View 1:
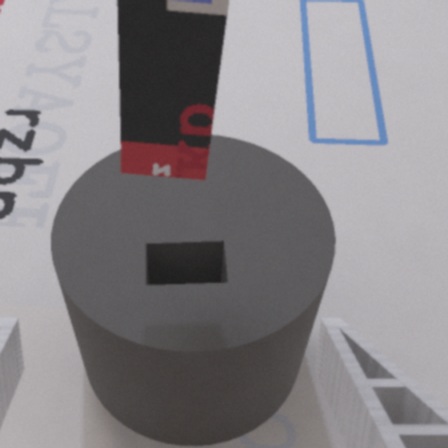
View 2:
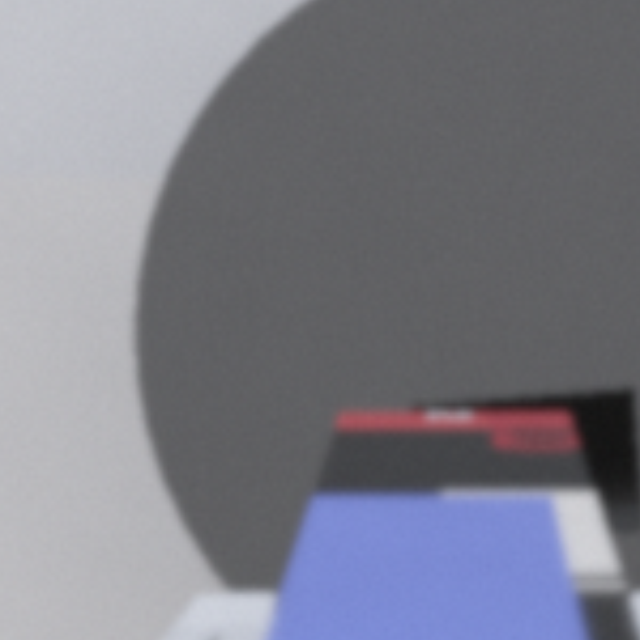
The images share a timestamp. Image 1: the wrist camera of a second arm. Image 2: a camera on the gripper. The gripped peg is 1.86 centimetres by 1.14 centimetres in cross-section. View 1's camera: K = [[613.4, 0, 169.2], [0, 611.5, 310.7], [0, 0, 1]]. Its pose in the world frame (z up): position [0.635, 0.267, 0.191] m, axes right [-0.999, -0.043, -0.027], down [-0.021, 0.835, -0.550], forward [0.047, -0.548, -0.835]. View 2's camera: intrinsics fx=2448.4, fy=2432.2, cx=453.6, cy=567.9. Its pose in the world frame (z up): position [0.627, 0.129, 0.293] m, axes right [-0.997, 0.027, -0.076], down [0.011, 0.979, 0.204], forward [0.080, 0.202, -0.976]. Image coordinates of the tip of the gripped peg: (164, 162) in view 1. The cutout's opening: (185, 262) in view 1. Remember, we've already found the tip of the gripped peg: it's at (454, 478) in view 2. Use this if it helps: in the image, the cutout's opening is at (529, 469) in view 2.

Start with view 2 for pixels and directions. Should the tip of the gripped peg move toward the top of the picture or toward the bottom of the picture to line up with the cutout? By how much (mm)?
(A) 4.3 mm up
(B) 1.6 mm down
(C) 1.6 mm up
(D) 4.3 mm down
D
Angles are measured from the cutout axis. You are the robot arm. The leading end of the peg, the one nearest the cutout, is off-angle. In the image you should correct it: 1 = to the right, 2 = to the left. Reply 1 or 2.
1
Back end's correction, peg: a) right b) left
b
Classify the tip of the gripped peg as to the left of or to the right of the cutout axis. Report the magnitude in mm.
Left, 4.8 mm
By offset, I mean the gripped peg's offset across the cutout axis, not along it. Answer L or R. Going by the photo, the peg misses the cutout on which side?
L
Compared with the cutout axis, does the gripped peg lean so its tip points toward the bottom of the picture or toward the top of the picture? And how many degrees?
0°
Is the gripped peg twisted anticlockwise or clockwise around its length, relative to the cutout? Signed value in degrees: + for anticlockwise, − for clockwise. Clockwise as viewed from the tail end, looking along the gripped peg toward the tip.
-5
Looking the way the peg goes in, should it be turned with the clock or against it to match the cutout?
Against it
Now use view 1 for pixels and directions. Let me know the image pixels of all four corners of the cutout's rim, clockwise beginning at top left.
(145, 243), (224, 240), (228, 282), (145, 285)
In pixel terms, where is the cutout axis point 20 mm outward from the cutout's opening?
(185, 210)
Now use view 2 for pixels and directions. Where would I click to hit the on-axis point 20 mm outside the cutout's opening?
(518, 506)
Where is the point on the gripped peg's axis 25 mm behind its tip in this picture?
(454, 534)
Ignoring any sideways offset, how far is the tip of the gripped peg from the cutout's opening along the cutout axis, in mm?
31.0 mm
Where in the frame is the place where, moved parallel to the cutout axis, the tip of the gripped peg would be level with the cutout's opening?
(478, 424)
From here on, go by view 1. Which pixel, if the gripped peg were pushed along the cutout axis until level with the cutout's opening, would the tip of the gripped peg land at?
(168, 249)
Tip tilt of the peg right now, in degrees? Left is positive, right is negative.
+4°
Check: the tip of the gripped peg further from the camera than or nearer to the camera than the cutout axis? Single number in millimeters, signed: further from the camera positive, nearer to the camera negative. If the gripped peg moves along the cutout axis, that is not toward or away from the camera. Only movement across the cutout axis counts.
4.7
